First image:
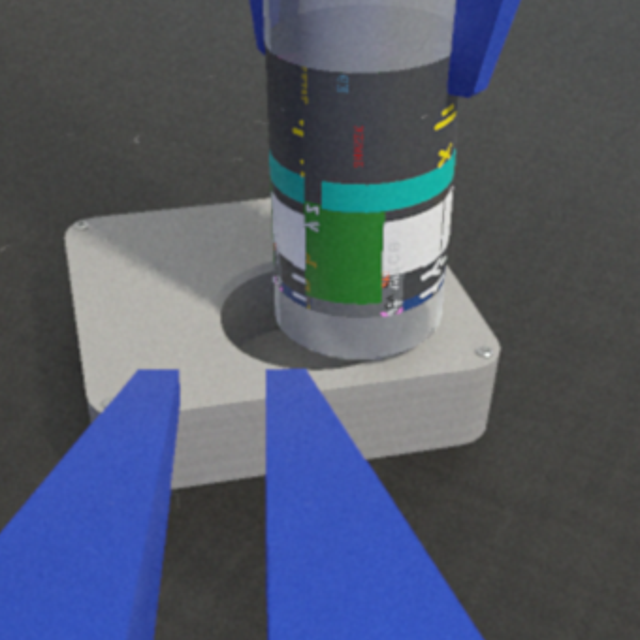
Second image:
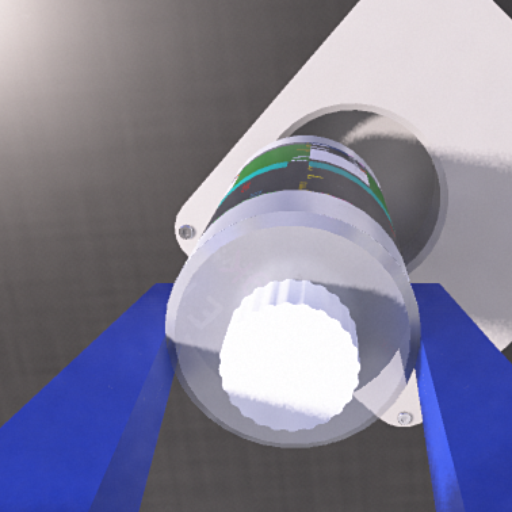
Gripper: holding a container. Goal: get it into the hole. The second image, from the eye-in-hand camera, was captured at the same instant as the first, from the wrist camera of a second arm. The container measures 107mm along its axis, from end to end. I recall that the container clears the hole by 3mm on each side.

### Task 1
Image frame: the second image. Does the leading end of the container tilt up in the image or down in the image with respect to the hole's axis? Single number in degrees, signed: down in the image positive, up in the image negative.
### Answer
+0.2
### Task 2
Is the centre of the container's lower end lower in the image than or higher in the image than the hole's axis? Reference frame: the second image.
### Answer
lower
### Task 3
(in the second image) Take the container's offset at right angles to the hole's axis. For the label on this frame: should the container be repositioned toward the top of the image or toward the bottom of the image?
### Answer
Top
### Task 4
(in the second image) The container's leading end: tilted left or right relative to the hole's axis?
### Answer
left
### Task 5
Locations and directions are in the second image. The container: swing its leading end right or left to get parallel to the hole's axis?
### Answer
right
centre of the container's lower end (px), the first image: (357, 315)
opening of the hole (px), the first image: (311, 309)
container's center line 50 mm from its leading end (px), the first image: (361, 143)
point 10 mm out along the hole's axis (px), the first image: (312, 279)
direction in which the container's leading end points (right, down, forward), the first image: [0.04, 0.79, 0.62]
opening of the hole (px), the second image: (351, 201)
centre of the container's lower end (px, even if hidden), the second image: (306, 213)
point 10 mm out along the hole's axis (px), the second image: (351, 209)
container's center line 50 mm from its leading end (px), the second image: (300, 264)
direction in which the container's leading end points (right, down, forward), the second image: [0.00, -0.34, 0.94]
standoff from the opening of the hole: 1.3 mm
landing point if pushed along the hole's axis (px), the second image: (306, 212)
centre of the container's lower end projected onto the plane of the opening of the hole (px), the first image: (357, 319)
